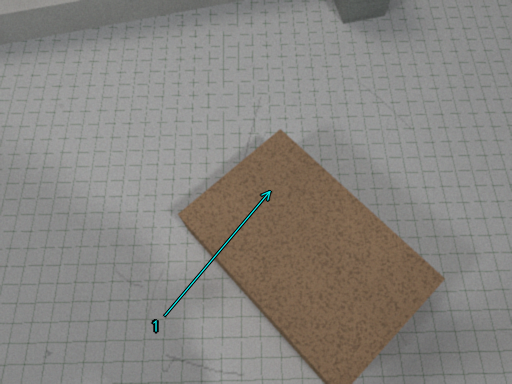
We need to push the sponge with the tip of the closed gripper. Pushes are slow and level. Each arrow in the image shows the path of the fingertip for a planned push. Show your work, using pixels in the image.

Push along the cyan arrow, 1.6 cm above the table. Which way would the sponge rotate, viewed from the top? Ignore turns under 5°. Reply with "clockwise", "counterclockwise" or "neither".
Center of mass: (303, 252)
Path: (164, 315) to (269, 191)
Looking along the push, its line passes 2.8 cm left of the center of mass.
Pushing on the left turns it clockwise.
Answer: clockwise
